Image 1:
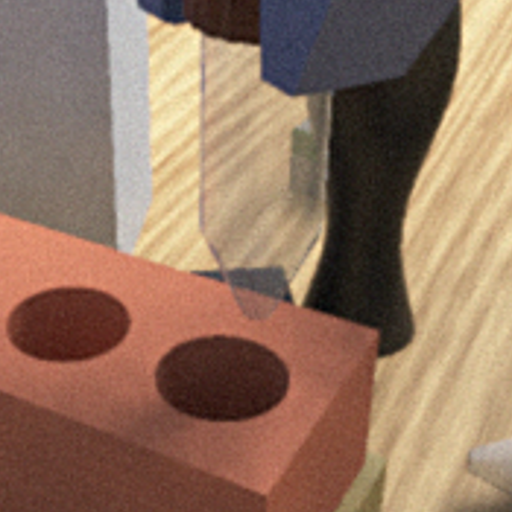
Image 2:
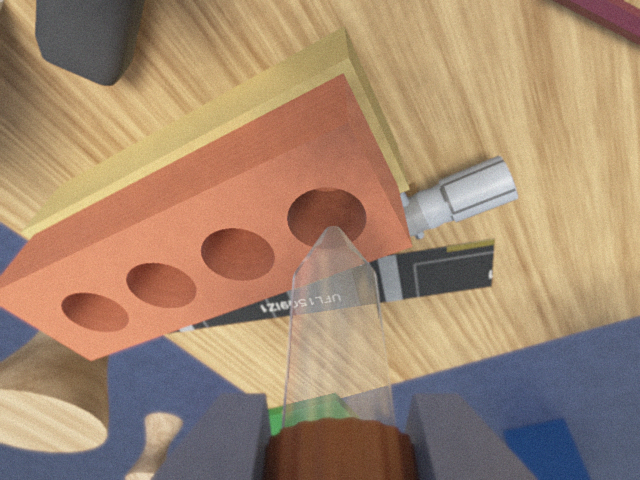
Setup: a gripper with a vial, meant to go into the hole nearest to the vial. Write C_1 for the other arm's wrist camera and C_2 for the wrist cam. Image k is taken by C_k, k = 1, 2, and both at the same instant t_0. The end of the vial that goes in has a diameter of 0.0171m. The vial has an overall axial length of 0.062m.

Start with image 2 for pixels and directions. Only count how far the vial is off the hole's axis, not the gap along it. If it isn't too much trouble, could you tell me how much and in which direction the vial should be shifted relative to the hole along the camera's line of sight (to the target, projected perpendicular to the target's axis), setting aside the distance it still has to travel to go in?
5.2 mm away from the camera
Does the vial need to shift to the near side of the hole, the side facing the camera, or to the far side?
far
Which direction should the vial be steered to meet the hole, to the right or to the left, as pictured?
It should be steered to the left.
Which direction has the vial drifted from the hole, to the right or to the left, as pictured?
It has drifted to the right.
